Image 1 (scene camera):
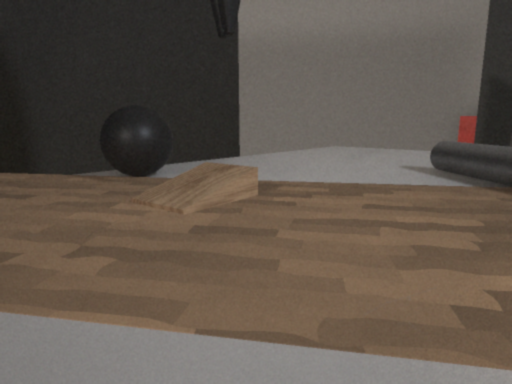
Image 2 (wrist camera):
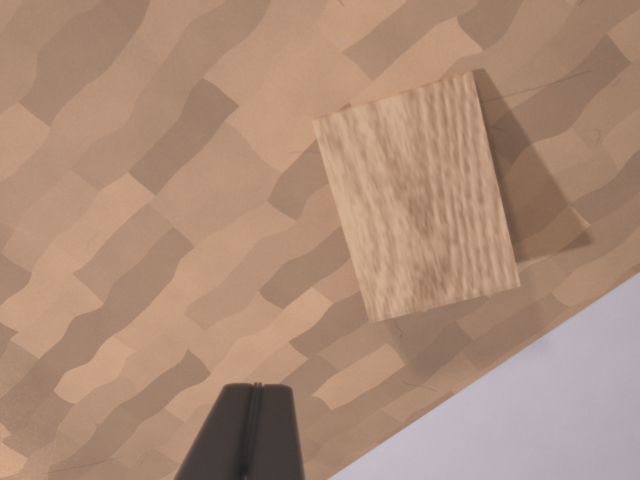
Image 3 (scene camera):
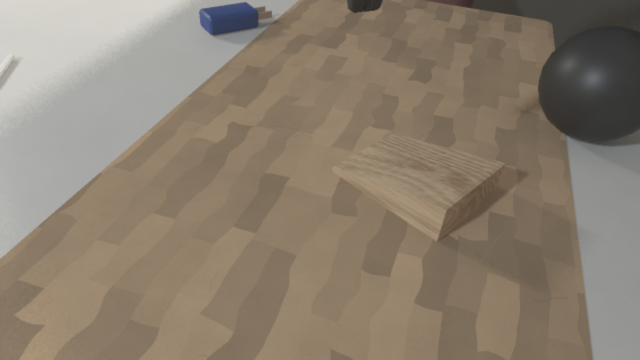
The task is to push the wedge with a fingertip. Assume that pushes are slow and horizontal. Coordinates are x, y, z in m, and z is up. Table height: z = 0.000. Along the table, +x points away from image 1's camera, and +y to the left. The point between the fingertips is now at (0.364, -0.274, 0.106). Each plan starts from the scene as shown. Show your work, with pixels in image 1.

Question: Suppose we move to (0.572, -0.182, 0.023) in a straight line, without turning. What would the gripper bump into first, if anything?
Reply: Path of the gripper's tip: (226, 36) to (164, 150)
Height above the table: 0.106 m to 0.023 m
After 0.177 m, a finger hits the ball at (169, 129).
Answer: The ball

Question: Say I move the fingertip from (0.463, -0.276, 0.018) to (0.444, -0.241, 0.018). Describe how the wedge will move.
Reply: Center of mass: (206, 186)
Path: (239, 164) to (196, 167)
Looking along the push, its line passes 0.035 m right of the center of mass.
Pushing on the right turns it counterclockwise.
Answer: It slides, and turns counterclockwise by about 15° (seen from above).

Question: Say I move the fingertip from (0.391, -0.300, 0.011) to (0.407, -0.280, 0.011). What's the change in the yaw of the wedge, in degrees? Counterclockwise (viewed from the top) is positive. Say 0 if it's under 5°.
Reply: Center of mass: (206, 186)
Path: (267, 186) to (240, 182)
Looking along the push, its line passes 0.014 m right of the center of mass.
Pushing on the right turns it counterclockwise.
Answer: 10
